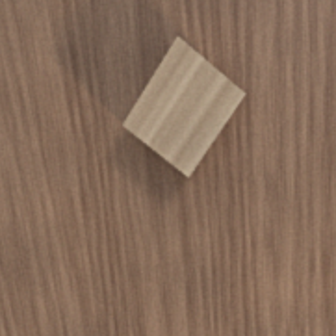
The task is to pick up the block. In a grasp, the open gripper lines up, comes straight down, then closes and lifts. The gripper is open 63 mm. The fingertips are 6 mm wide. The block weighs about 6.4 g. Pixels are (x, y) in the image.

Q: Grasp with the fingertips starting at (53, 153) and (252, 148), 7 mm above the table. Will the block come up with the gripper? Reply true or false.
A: false
